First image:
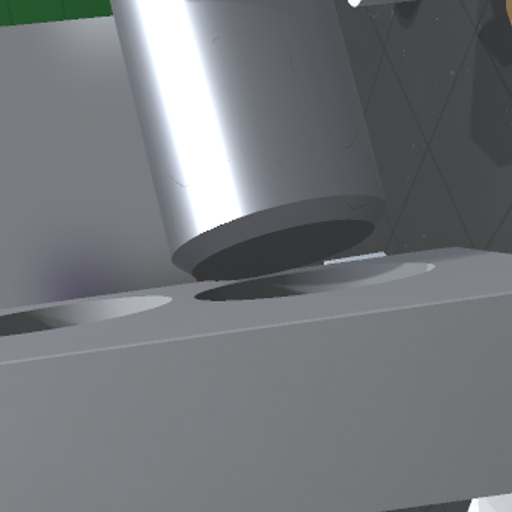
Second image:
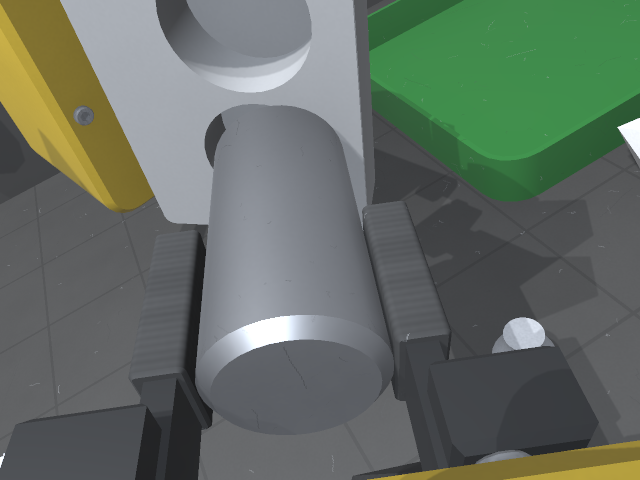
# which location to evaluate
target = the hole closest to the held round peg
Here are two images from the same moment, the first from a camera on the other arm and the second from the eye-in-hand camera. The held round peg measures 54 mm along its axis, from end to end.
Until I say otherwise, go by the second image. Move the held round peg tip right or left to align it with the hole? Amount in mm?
2.7 mm left
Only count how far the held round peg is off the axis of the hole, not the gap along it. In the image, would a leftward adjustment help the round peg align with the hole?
Yes
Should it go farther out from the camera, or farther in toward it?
Farther out from the camera, 4.2 mm.
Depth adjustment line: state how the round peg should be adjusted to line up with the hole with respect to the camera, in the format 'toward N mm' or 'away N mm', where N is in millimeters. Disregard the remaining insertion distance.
away 4.2 mm
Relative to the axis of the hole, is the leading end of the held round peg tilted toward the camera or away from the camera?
Away
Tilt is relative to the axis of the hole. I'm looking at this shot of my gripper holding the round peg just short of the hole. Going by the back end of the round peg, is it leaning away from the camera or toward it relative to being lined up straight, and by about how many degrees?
Toward the camera, 12°
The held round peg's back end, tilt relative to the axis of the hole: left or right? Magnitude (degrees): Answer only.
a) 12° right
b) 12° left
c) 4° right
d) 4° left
a
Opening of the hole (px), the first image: (312,280)
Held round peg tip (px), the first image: (282,252)
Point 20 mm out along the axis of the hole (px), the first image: (291,98)
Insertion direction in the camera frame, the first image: [0.13, 0.97, 0.19]
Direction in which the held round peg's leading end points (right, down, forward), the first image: [0.23, 0.97, -0.09]
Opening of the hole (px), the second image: (266,158)
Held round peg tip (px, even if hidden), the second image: (279,158)
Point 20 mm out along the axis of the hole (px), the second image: (242,226)
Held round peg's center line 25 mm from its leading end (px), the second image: (286,240)
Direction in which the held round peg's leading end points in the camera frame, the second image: [-0.10, -0.67, 0.73]
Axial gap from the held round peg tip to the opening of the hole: 3.3 mm
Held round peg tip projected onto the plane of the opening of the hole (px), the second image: (283,148)
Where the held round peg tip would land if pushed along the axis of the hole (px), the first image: (286,280)
